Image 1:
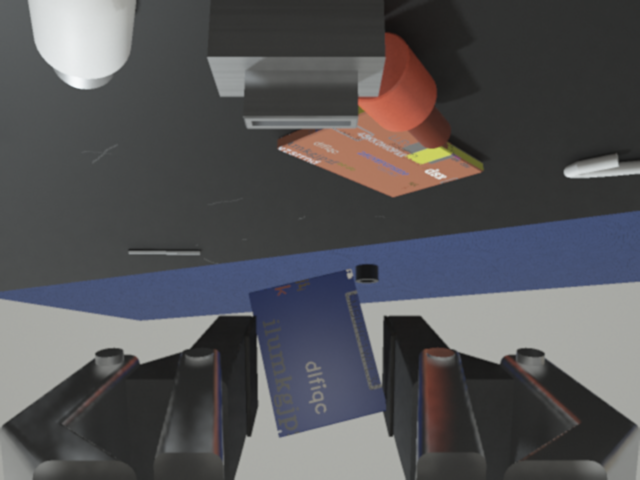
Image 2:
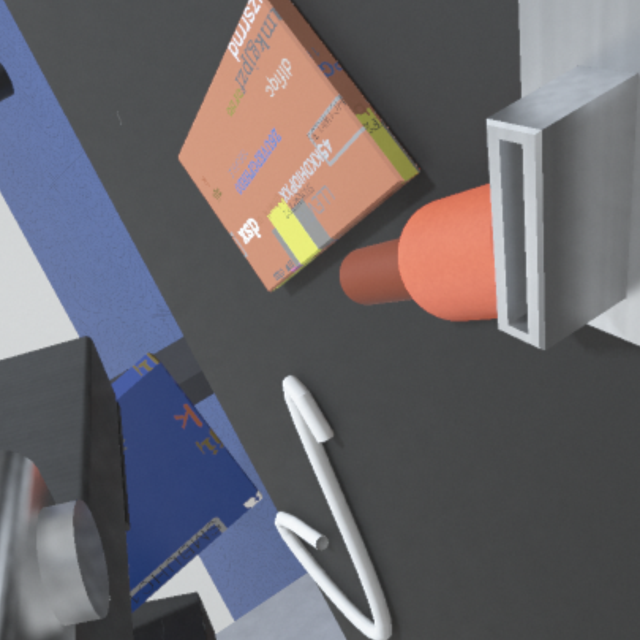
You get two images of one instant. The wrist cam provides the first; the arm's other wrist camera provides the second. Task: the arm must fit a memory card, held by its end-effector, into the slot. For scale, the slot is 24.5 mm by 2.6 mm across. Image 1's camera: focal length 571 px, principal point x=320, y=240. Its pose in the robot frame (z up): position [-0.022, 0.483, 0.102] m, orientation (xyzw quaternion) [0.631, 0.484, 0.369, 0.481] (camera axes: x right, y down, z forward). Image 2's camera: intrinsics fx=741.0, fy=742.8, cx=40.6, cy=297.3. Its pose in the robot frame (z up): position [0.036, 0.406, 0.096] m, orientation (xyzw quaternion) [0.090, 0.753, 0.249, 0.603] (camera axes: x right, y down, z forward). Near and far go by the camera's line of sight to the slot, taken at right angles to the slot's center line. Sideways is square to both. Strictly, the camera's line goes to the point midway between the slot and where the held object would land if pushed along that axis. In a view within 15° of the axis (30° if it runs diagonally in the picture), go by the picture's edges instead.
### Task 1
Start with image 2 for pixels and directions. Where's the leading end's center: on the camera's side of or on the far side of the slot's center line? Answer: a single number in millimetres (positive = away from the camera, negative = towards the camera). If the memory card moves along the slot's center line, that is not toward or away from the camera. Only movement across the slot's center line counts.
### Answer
0.1
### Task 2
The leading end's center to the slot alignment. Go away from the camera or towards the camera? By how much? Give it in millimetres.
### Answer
Towards, 0.1 mm
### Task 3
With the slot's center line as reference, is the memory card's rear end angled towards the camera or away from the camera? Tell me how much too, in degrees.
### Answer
Away, 10°
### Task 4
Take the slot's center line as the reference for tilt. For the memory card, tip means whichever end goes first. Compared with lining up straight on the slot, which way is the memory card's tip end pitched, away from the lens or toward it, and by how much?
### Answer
Toward the lens, 10°
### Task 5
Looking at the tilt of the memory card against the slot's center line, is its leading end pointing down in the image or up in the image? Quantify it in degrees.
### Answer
Up, 9°
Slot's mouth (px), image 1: x=301, y=123
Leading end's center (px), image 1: x=300, y=281
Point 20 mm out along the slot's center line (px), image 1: x=300, y=199
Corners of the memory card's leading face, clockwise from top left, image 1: x=248, y=292, x=351, y=268, x=350, y=270, x=249, y=294
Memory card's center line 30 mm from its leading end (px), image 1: x=331, y=414
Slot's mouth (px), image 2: x=514, y=242
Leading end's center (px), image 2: x=210, y=429
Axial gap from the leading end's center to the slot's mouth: 39.7 mm
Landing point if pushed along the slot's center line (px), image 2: x=513, y=242
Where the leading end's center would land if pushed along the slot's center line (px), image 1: x=301, y=123
